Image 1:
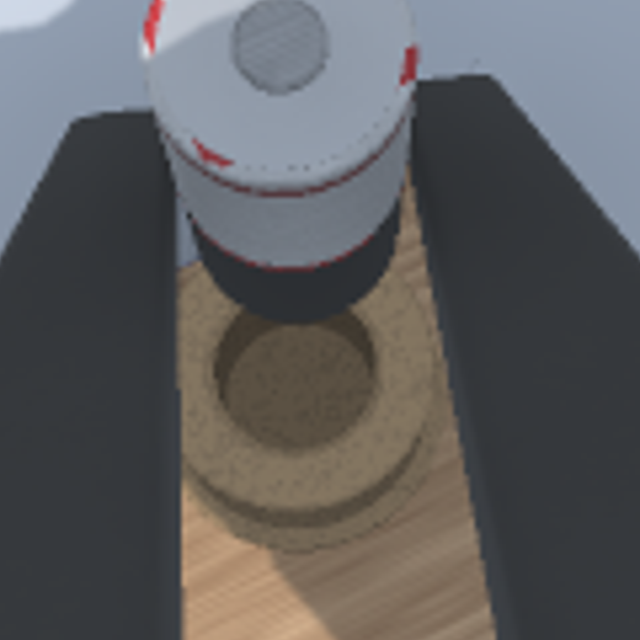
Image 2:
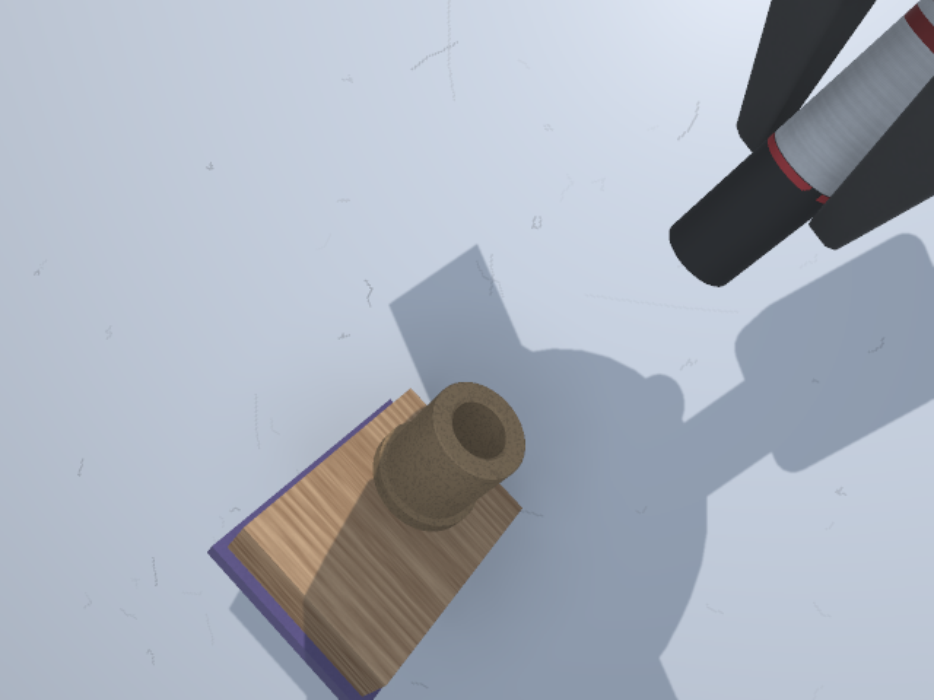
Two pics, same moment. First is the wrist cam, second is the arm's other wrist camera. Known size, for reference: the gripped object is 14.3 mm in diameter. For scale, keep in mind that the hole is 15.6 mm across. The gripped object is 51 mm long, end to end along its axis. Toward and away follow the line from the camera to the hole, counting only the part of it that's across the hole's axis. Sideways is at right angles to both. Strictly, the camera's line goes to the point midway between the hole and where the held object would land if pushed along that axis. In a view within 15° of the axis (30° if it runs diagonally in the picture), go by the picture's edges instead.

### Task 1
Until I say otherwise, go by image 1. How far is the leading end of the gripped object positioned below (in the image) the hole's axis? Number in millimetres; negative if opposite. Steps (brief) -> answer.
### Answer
Leading end at [297, 222], hole at [295, 367]
Gap along the axis ≈ 72.4 mm
Pushed straight in, it lands at [311, 358]
Its miss has a component of 9.4 px up in the image
Scale that way ≈ 10.42 px/mm
Offset = 9.4 / 10.42 = 0.9 mm
Final answer: -0.9

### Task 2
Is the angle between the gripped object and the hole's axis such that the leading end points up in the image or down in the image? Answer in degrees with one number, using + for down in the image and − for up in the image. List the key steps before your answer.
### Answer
Leading end at [297, 222]
50 mm back along its center line: [280, 47]
If it were straight, that would be at [280, 47]
The difference has a component of 0.0 px down in the image
At about 18.74 px/mm, that's 0.0 / 18.74 = 0.0 mm
Its tail end leans asin(0.0 / 50) = 0° that way
Final answer: 0

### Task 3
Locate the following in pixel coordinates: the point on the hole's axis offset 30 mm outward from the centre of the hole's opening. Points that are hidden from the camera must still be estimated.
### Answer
[289, 322]

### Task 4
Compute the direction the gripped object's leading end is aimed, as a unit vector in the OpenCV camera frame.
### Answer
[-0.09, 0.27, 0.96]

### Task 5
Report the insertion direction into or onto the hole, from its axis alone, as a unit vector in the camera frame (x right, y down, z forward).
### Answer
[-0.09, 0.27, 0.96]

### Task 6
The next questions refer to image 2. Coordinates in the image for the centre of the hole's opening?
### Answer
[481, 428]

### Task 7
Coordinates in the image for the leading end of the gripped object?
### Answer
[697, 255]

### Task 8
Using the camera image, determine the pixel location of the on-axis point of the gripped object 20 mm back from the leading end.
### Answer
[787, 180]

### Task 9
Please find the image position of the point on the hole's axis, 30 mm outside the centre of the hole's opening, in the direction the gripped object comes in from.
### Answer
[552, 367]

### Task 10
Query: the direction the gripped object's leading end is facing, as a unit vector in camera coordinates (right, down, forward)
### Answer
[-0.51, 0.53, 0.68]

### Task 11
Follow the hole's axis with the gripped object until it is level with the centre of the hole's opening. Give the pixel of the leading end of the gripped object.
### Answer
[486, 432]

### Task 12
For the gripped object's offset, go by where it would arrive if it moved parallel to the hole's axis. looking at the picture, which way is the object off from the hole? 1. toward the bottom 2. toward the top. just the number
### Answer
1

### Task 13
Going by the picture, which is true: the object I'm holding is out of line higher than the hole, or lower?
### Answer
lower

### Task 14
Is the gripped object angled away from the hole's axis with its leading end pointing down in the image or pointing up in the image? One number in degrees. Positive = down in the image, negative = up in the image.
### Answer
0
